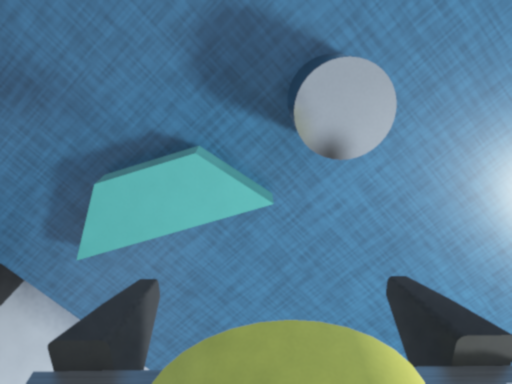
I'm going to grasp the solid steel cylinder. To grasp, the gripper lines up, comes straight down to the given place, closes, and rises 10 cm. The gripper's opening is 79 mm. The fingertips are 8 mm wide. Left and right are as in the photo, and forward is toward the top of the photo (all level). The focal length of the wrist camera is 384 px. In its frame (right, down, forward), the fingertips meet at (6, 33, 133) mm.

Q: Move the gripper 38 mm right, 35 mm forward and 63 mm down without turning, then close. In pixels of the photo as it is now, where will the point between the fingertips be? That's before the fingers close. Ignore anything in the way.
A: (349, 143)

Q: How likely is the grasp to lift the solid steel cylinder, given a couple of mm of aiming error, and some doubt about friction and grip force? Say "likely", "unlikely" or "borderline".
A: borderline

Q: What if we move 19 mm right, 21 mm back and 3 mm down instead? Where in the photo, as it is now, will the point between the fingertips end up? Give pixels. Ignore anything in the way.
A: (323, 328)

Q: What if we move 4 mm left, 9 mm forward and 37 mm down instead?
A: (259, 218)

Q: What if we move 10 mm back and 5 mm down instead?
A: (272, 301)
